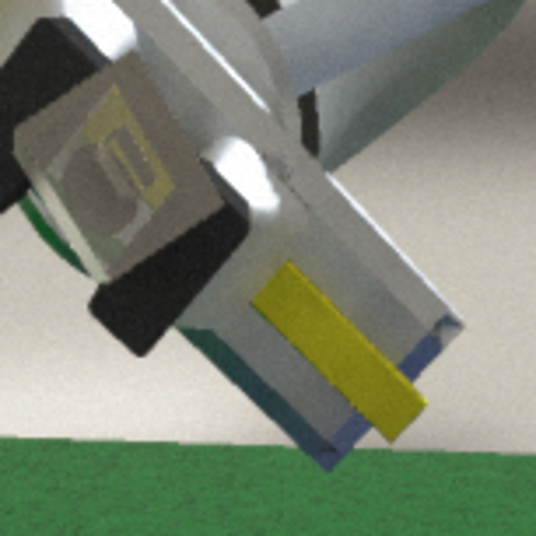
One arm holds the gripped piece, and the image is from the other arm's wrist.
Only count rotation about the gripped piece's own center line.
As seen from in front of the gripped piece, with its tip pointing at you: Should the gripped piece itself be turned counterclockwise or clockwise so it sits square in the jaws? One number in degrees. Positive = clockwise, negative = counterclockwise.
-16
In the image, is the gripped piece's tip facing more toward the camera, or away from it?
toward
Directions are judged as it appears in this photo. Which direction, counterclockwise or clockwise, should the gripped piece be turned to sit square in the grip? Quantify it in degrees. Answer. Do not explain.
16° counterclockwise
